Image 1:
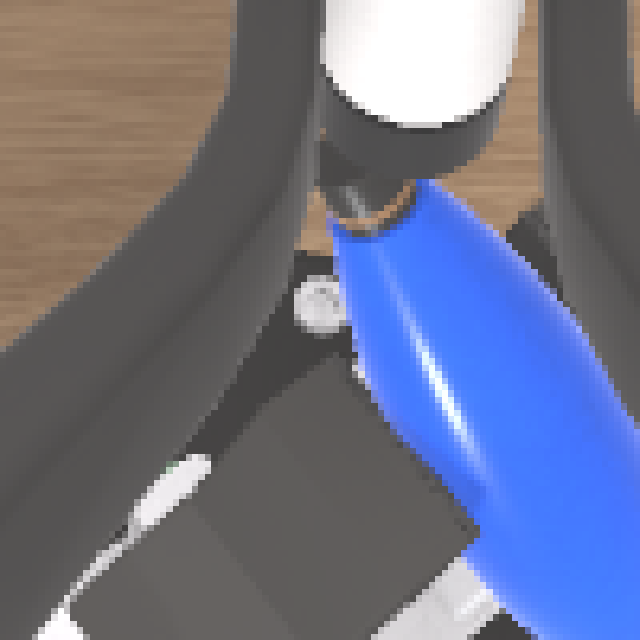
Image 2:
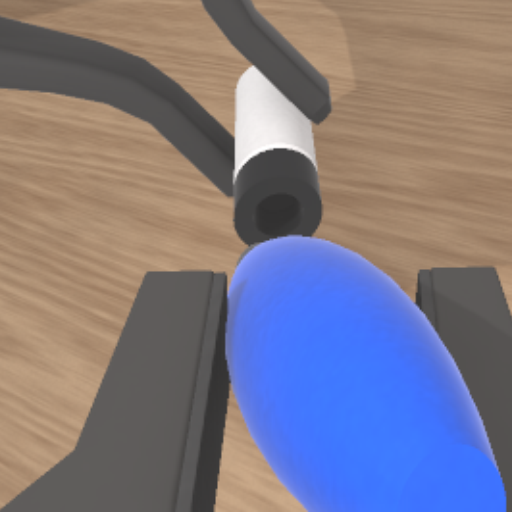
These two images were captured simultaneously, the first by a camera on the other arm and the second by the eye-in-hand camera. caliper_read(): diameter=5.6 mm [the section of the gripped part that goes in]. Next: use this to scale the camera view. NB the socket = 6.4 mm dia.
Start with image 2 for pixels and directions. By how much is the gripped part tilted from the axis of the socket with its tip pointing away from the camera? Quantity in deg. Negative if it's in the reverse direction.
29
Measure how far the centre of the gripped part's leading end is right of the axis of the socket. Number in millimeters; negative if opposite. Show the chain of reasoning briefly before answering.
Tip at (258,267), socket at (278,214)
Gap along the axis ≈ 6.5 mm
Pushed straight in, it lands at (257,229)
Its miss has a component of 21.4 px left
Scale that way ≈ 7.84 px/mm
Offset = 21.4 / 7.84 = 2.7 mm
Final answer: -2.7
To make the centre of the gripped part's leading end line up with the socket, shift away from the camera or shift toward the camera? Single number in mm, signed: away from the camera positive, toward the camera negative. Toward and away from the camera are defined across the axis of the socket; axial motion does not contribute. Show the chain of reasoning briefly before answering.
Image 2: tip at (258,267), socket at (278,214)
Image 1: tip at (347,152), socket at (407,96)
Let g be the gap along the axis, d the offset away from image 2's camera, and s the offset to the right in image 2
s ≈ -2.7 mm
In image 2 it looks 5.5 mm out along the axis: 0.64 g + 0.77 d + 0.01 s = 5.5
In image 1 it looks 4.0 mm out along the axis: 0.5 g - 0.57 d - 0.65 s = 4.0
Solving: g = 6.5 mm, d = 1.8 mm
Final answer: -1.8
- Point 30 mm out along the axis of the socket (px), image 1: (372,312)
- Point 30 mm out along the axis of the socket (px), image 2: (291,442)
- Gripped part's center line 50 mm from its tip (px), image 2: (397,446)
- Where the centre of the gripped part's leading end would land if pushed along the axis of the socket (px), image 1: (354,100)
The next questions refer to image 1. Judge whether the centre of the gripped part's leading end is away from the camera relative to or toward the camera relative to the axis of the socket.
Toward
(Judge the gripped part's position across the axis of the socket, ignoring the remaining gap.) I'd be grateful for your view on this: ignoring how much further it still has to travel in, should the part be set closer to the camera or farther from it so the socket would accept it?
farther
